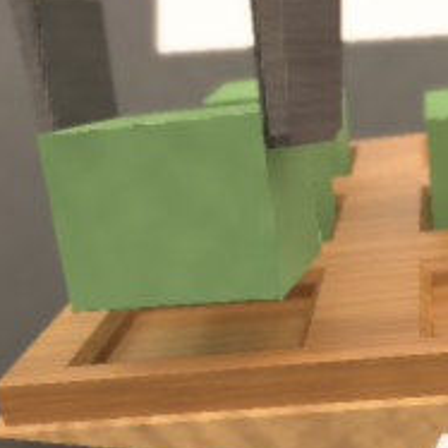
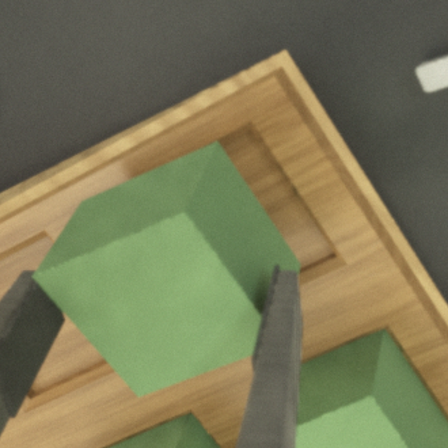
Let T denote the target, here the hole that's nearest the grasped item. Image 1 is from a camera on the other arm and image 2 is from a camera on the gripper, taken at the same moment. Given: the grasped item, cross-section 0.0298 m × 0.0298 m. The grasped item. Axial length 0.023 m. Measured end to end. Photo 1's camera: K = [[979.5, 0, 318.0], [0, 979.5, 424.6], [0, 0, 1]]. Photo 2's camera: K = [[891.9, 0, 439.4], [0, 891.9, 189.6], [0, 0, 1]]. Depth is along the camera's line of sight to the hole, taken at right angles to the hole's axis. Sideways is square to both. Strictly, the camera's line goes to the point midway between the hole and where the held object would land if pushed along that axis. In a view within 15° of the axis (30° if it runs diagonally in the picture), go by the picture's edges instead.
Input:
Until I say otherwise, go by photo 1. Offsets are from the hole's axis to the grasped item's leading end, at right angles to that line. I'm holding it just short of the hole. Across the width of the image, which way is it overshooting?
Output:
To the right.

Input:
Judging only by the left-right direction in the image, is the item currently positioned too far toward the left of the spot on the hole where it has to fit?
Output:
No

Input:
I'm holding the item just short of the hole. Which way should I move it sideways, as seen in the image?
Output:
Left.

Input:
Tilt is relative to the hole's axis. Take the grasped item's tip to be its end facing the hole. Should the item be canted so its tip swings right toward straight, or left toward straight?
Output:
Right

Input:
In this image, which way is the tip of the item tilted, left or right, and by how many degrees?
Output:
Left, 1.8 degrees

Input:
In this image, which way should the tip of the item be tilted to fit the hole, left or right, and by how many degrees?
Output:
Right, 1.8 degrees

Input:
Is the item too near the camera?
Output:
Yes

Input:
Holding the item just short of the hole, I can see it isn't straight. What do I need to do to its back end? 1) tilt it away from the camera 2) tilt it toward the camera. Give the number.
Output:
2

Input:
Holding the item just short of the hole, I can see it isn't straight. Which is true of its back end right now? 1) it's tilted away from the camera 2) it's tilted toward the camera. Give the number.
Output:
1

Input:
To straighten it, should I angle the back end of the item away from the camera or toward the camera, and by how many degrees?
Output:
Toward the camera, 6.0 degrees
